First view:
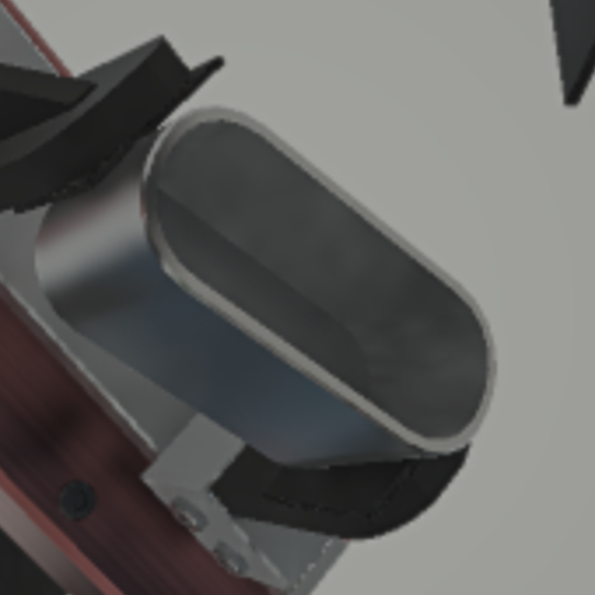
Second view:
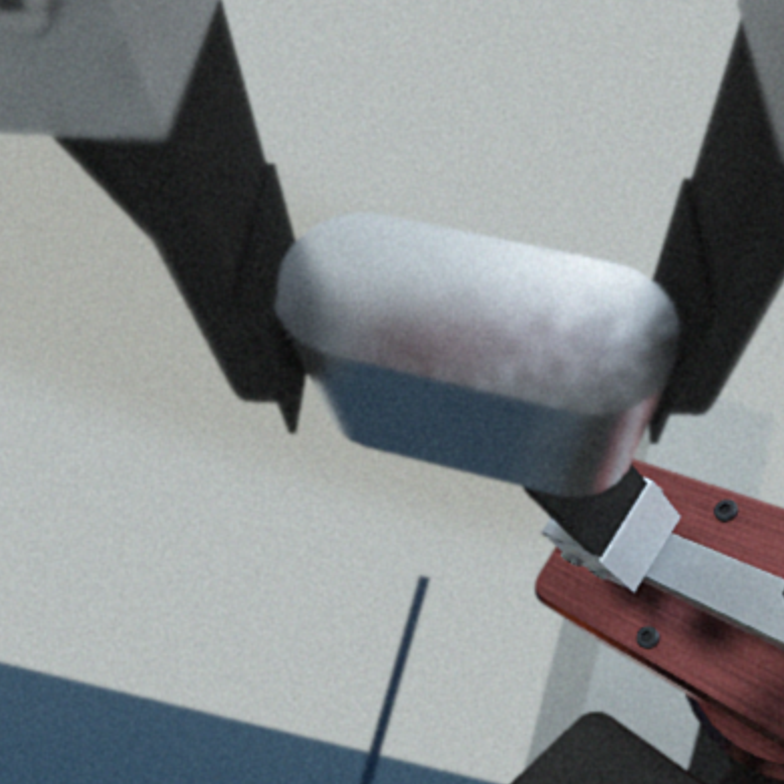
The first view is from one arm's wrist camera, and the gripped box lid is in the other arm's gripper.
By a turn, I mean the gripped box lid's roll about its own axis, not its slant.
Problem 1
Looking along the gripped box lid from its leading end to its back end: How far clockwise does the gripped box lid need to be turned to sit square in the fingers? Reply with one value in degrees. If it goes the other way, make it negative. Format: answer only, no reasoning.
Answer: 15

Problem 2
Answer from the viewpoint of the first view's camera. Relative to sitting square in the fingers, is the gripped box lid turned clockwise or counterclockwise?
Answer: counterclockwise
